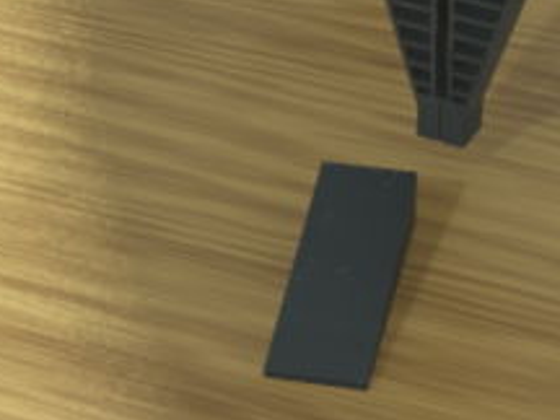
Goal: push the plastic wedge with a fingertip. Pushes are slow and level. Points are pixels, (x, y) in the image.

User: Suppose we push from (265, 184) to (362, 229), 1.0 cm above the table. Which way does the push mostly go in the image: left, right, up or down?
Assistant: right

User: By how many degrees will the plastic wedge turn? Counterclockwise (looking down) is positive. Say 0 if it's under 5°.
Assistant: -28
